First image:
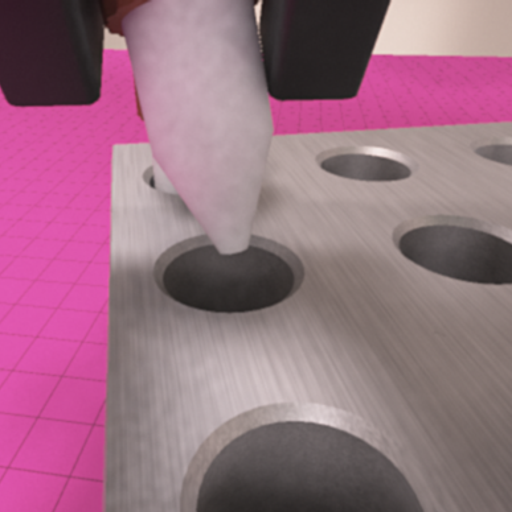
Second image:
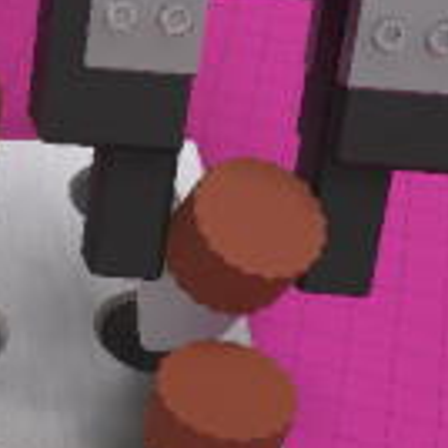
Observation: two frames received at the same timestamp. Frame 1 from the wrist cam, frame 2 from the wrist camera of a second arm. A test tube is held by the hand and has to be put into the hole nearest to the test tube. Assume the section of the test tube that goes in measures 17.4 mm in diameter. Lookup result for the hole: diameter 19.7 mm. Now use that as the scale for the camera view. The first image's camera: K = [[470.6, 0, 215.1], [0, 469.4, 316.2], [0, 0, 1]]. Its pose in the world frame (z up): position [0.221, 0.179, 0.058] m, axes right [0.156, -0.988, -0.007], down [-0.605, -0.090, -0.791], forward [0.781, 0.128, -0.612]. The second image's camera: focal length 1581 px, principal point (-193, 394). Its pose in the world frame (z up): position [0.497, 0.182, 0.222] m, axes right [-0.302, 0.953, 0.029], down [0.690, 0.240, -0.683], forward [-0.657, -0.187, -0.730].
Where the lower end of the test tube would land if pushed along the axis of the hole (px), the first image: (233, 255)

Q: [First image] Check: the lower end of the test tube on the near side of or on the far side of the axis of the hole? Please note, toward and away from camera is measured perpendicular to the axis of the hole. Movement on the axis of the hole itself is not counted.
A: Far side

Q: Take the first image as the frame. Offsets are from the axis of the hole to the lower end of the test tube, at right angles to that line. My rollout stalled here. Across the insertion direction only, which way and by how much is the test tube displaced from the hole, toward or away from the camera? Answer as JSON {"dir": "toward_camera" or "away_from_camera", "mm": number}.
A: {"dir": "away_from_camera", "mm": 3.6}
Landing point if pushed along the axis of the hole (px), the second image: (150, 344)
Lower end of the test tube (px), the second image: (151, 340)
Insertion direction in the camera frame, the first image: [0.01, 0.79, 0.61]
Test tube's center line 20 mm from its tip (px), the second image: (195, 290)

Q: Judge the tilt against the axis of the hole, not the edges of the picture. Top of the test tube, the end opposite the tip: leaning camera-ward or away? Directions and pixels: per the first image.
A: Away

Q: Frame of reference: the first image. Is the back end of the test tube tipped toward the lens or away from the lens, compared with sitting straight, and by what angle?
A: Away from the lens, 17.5°
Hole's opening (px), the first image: (228, 267)
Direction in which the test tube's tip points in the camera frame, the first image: [0.20, 0.92, 0.33]
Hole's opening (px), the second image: (155, 331)
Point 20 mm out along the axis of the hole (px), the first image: (230, 128)
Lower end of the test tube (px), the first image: (233, 250)

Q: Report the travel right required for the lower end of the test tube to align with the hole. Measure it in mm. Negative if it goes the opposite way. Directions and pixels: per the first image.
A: -0.7

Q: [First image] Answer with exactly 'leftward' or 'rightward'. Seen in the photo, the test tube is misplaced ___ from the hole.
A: rightward
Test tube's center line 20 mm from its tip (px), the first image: (206, 111)
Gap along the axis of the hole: 0.9 mm
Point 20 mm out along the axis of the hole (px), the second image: (177, 248)

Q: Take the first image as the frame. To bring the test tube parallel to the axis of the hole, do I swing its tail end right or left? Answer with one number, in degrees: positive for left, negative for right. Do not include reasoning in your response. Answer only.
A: -11.9
